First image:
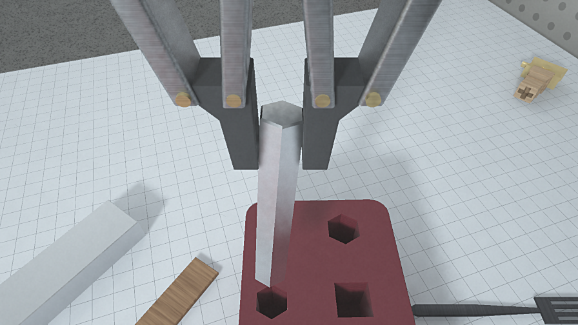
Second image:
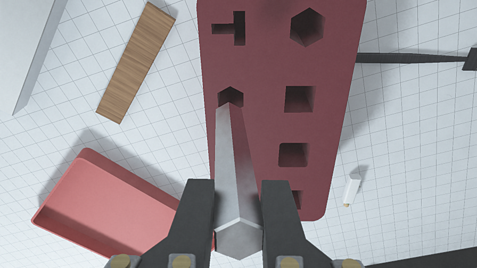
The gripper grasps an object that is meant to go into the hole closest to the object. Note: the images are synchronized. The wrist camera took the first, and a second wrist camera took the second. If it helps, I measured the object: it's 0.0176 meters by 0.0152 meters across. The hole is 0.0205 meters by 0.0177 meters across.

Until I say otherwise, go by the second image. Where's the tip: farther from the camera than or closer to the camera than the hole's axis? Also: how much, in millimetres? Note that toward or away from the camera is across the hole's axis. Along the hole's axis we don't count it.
closer, 3.9 mm

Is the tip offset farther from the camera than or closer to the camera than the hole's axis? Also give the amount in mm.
closer, 3.9 mm

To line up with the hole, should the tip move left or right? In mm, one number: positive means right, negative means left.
0.3

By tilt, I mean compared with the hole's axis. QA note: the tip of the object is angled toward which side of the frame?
Left

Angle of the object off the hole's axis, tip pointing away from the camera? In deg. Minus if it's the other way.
7

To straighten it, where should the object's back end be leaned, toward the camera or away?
It should be leaned away from the camera.
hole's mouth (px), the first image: (271, 301)
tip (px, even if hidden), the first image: (270, 272)
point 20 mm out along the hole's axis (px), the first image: (270, 287)
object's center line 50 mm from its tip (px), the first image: (274, 209)
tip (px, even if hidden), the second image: (228, 115)
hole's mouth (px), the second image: (230, 99)
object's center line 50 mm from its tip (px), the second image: (232, 157)
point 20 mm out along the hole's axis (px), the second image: (229, 113)
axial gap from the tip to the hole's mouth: 29.0 mm
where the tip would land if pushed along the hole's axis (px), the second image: (230, 94)
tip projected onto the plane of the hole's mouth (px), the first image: (272, 294)

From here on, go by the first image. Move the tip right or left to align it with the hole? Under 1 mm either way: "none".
none

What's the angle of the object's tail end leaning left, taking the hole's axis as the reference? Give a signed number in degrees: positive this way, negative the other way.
-5

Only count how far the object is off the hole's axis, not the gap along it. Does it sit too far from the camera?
Yes.
